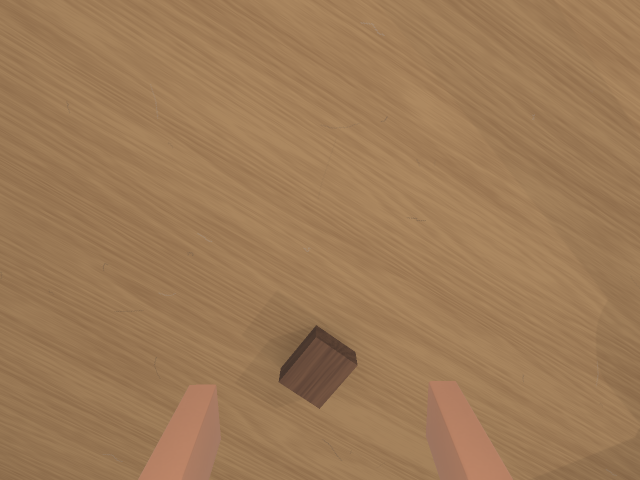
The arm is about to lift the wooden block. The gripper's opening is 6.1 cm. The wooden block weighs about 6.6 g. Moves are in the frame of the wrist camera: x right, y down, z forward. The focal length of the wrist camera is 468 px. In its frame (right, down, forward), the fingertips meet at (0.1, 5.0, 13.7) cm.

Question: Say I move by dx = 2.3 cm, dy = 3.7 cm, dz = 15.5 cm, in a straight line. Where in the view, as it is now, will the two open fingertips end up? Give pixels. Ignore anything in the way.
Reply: (309, 380) and (406, 379)

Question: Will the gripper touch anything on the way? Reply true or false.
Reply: true

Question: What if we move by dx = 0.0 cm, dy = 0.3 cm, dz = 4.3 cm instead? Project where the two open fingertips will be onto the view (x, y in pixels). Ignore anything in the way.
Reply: (242, 378) and (401, 376)

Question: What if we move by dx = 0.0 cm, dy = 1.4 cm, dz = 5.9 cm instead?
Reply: (249, 395) and (394, 393)

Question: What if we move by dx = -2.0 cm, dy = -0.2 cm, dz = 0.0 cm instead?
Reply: (149, 404) and (358, 401)

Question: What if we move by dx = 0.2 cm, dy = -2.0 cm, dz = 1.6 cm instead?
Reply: (236, 333) and (423, 331)

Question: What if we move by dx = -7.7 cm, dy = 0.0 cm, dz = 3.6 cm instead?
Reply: (33, 376) and (197, 374)

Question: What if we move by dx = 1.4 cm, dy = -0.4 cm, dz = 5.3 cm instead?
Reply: (281, 354) and (432, 352)

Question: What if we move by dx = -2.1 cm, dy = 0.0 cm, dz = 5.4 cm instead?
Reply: (195, 364) and (344, 361)
